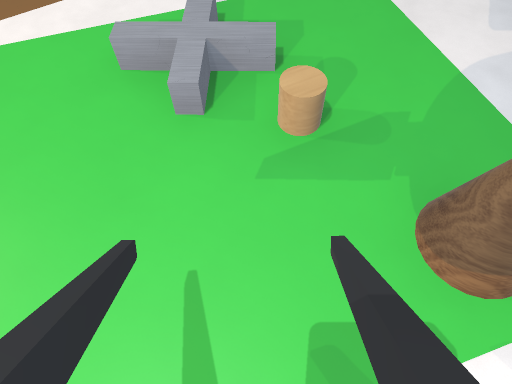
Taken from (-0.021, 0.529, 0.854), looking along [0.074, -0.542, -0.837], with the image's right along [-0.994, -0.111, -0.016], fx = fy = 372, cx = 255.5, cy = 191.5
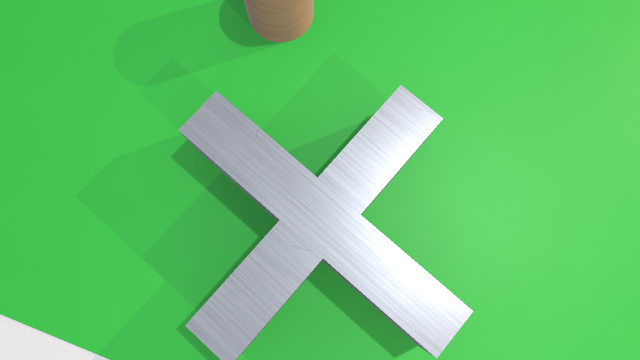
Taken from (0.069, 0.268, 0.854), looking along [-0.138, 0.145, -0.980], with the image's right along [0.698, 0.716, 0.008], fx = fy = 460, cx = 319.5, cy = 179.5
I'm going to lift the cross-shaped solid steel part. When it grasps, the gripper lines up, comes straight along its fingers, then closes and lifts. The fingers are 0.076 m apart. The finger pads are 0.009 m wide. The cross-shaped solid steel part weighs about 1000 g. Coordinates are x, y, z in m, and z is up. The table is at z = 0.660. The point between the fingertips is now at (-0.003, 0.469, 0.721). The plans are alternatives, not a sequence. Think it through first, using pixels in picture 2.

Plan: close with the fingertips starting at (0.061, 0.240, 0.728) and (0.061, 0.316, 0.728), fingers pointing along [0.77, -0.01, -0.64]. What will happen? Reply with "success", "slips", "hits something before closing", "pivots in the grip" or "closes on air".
Open fingertips: (216, 326) and (416, 134)
Their height above the table: 0.068 m
Way in: clear.
Between the pads: nothing. They close 0.046 m to the side of it.
Answer: closes on air

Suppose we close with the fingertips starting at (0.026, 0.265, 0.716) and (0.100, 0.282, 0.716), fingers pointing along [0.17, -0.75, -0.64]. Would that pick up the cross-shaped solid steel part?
Open fingertips: (209, 177) and (424, 316)
Their height above the table: 0.056 m
Way in: clear.
Between the pads: nothing. They close 0.031 m to the side of it.
Answer: No
